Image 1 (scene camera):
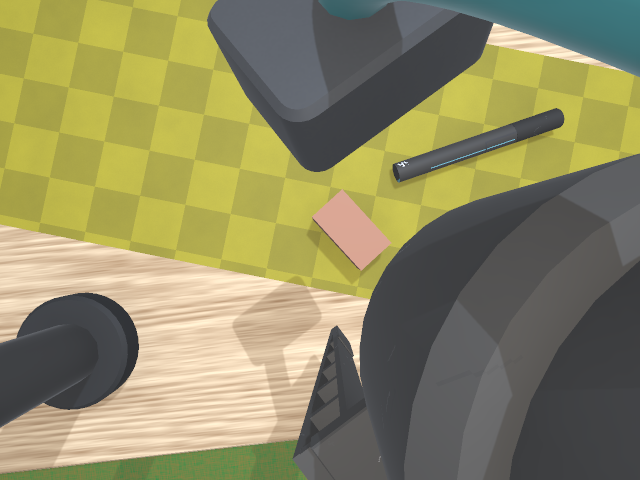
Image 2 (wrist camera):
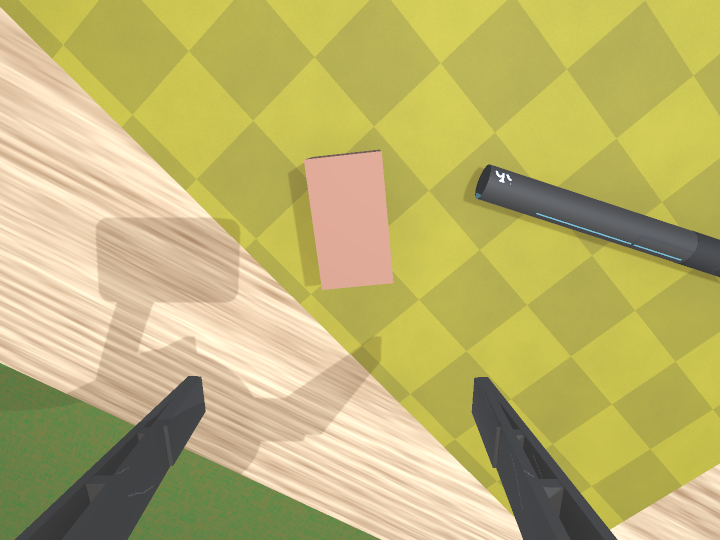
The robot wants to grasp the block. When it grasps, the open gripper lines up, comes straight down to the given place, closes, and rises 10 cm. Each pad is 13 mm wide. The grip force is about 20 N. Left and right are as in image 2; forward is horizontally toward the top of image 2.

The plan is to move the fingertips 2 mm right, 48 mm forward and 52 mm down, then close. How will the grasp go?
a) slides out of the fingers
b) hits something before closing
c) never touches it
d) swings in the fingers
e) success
c

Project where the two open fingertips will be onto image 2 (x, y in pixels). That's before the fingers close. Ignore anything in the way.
[243, 220] and [457, 220]

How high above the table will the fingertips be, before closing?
32 mm

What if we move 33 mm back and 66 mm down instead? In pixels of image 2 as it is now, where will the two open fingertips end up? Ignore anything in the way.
[259, 377] and [436, 378]

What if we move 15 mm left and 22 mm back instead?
[168, 450] and [424, 451]
